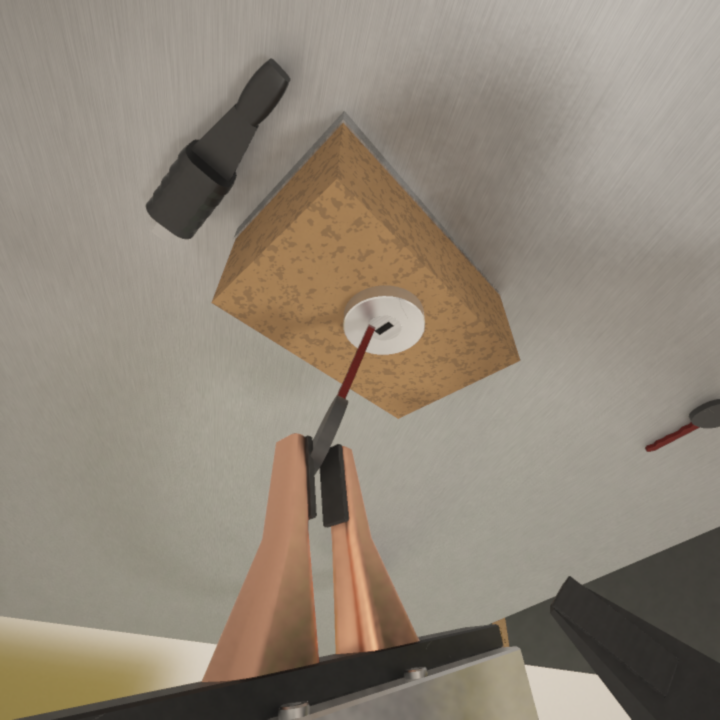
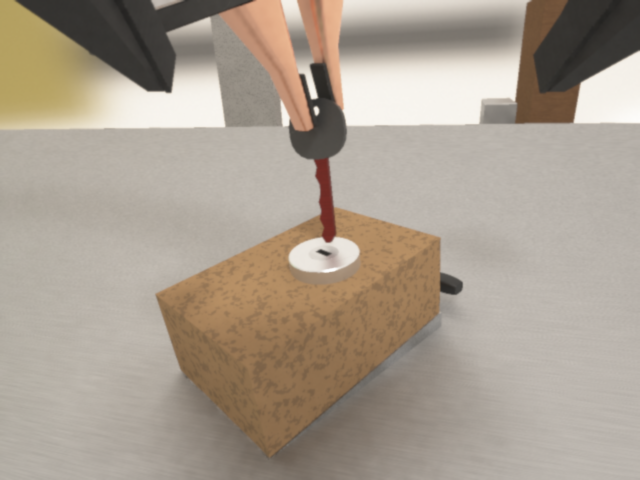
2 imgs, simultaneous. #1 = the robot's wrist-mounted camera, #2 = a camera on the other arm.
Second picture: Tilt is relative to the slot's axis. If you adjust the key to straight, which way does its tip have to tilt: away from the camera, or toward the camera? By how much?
Away from the camera, 17 degrees

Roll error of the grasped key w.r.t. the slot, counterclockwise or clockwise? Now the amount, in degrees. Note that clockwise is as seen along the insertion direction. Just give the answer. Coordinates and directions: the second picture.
Counterclockwise, 26°

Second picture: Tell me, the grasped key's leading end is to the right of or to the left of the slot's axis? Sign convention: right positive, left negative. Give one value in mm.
2.7

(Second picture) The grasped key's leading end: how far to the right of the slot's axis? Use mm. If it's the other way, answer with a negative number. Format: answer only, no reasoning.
2.7

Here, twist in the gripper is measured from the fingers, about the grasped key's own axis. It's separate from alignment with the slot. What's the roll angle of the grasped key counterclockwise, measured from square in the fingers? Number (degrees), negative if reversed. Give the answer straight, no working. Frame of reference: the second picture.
31

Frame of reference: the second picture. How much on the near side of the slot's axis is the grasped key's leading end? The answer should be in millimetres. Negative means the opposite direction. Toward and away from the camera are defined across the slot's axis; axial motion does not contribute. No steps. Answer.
-4.5

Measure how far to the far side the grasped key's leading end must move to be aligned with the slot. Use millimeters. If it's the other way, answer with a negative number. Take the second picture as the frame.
-4.5
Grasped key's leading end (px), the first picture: (371, 327)
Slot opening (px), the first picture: (384, 328)
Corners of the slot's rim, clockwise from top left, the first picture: (373, 330), (388, 321), (394, 325), (379, 335)
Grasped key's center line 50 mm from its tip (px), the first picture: (316, 452)
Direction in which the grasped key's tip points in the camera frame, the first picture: [0.31, -0.72, 0.62]
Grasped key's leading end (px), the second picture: (329, 242)
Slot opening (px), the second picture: (323, 252)
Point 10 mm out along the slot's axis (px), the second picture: (320, 230)
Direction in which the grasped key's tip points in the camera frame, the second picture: [0.11, 0.98, 0.16]
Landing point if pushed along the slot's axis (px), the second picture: (329, 246)
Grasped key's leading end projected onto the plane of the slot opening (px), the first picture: (371, 323)
